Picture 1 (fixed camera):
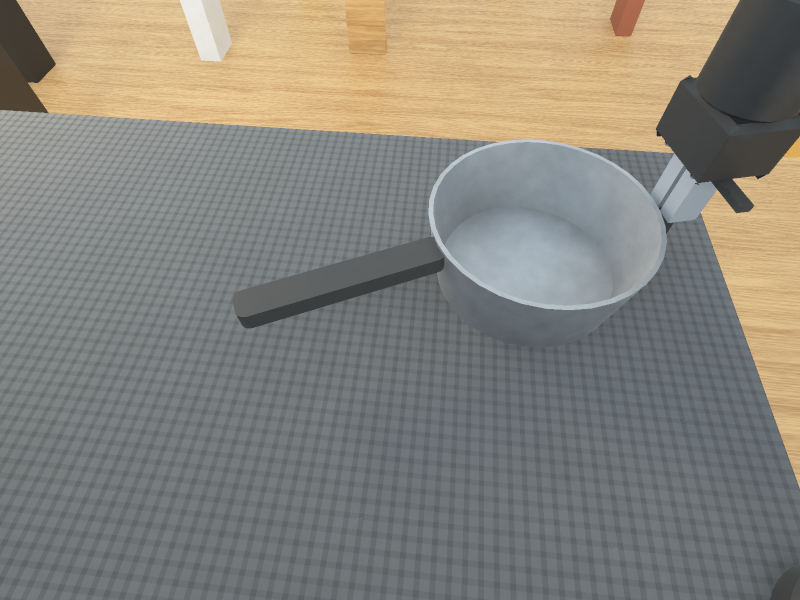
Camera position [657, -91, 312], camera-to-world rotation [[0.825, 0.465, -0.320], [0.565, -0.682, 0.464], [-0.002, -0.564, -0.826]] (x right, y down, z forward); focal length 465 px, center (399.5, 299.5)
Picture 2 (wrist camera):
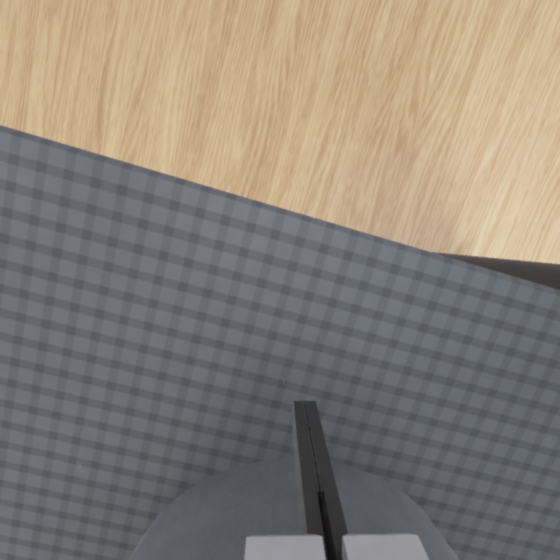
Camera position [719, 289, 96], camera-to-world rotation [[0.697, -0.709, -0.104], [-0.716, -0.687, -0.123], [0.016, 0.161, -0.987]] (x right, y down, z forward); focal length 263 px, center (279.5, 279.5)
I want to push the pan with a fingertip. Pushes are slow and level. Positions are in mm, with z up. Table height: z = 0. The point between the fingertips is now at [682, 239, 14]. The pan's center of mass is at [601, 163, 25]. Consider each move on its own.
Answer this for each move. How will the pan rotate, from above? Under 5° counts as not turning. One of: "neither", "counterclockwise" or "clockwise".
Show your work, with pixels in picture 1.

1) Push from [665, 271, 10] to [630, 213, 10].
Center of mass: [522, 253]
Path: [638, 218] to [575, 242]
Looking along the push, its line passes 1 mm right of the center of mass.
That leaves almost no lever to turn it.
Answer: neither

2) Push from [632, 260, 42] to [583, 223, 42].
Center of mass: [522, 253]
Path: [610, 182] to [538, 185]
Looking along the push, its line passes 58 mm right of the center of mass.
Pushing on the right turns it counterclockwise.
Answer: counterclockwise
